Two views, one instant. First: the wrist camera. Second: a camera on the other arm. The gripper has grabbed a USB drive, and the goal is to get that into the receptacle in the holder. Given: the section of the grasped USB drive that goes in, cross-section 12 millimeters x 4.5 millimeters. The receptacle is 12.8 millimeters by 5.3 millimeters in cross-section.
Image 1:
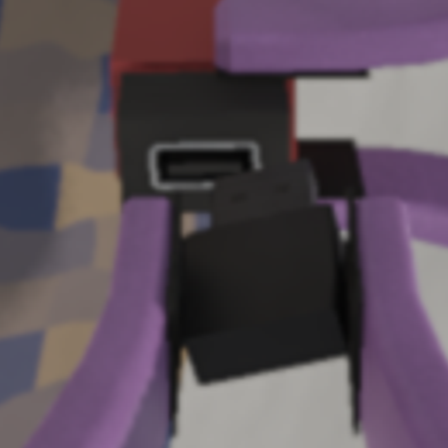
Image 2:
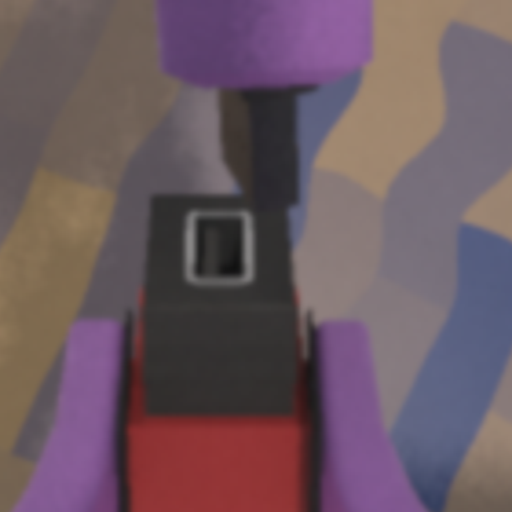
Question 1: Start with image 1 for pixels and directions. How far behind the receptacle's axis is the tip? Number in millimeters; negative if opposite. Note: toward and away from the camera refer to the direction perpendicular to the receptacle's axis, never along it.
-4

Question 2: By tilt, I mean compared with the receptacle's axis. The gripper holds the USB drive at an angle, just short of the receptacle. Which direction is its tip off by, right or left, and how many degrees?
Right, 2 degrees

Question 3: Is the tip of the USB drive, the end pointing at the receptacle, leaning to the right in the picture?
Yes

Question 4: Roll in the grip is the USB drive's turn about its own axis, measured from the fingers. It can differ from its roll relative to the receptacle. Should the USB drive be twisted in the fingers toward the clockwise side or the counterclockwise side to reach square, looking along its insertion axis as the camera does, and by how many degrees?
the clockwise side, 15 degrees

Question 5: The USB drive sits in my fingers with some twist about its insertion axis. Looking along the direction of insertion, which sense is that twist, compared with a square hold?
Counterclockwise

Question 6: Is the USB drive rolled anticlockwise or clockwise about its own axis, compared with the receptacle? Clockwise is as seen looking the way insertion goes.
anticlockwise

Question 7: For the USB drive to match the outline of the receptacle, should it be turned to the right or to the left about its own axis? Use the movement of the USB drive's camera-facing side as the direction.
right

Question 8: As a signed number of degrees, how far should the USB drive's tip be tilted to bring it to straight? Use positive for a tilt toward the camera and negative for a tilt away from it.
-3°

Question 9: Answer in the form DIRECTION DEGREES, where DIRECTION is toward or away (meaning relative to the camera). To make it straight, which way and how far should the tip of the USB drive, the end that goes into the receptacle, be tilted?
away 3

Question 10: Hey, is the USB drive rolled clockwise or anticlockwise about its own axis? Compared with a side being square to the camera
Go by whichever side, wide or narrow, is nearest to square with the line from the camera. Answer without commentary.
anticlockwise

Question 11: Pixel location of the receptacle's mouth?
(205, 165)

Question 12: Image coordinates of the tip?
(264, 182)

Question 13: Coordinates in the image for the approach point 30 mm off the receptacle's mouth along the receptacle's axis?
(205, 298)

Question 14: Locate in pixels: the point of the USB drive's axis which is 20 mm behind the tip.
(264, 282)

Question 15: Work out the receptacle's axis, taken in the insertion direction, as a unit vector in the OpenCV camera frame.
[-0.05, -0.43, 0.90]

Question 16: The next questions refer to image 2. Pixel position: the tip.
(259, 183)

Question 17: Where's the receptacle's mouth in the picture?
(219, 246)

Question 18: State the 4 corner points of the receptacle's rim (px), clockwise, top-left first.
(194, 214), (244, 214), (246, 279), (192, 279)

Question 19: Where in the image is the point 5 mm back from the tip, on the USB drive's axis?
(257, 134)

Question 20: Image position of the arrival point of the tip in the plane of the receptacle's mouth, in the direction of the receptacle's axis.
(258, 284)

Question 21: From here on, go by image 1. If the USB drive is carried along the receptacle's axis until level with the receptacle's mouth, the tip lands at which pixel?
(261, 138)

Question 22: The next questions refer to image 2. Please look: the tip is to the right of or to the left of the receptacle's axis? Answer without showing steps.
right

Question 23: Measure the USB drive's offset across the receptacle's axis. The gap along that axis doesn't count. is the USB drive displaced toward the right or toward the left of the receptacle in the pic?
toward the right
